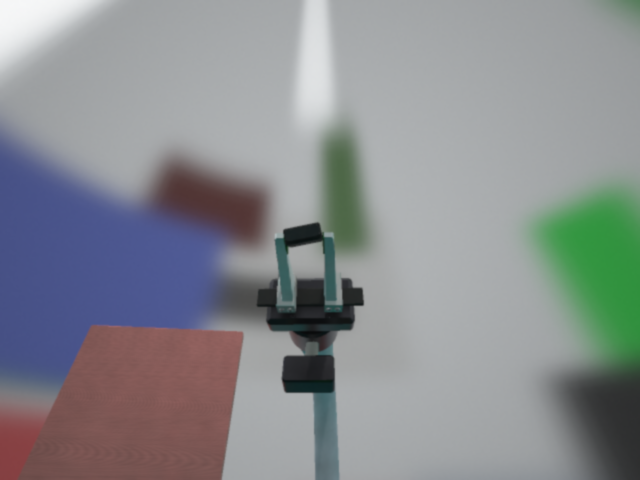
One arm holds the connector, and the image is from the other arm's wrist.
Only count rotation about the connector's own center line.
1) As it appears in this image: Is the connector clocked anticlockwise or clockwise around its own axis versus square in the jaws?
Anticlockwise
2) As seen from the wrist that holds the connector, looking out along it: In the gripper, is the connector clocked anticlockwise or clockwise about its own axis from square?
Clockwise
